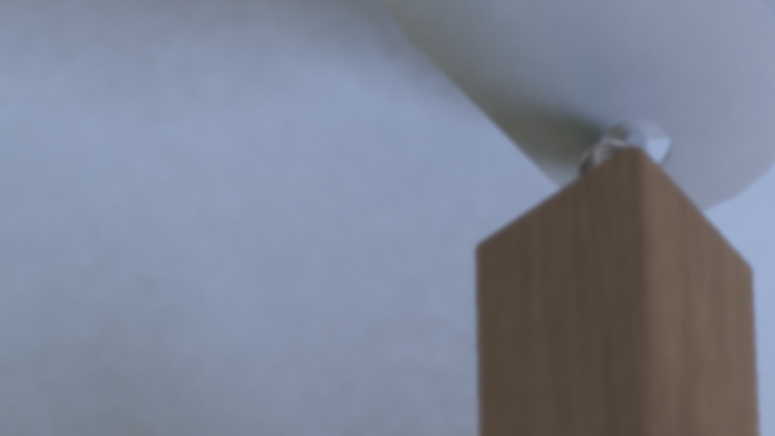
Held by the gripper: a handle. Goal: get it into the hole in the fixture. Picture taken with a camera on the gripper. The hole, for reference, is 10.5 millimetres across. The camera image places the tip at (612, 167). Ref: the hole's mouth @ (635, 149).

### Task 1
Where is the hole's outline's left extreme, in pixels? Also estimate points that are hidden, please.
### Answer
(600, 150)
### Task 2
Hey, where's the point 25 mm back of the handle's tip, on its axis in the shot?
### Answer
(615, 277)
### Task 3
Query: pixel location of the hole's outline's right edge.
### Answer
(670, 147)
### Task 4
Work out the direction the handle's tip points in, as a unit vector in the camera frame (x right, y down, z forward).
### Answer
[-0.02, -0.69, 0.73]
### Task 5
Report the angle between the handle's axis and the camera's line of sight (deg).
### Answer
35.2
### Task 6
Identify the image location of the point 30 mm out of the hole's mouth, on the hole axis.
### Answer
(642, 280)
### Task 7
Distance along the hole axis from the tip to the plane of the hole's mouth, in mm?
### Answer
3 mm
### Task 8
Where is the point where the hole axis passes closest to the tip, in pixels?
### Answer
(636, 162)
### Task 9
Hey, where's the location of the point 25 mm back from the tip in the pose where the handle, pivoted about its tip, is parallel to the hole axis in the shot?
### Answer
(615, 277)
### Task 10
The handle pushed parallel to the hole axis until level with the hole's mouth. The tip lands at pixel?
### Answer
(611, 153)
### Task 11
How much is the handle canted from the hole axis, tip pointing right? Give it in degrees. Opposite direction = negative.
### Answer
0.0
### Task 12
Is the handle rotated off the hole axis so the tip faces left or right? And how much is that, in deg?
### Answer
0.0°
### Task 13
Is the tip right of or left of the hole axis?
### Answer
Left
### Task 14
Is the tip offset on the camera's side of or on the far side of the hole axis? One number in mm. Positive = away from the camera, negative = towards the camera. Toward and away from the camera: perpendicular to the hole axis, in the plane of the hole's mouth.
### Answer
1
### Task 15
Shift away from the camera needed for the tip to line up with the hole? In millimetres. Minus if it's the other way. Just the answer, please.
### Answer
-1
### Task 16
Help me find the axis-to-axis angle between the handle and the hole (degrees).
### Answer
0.0
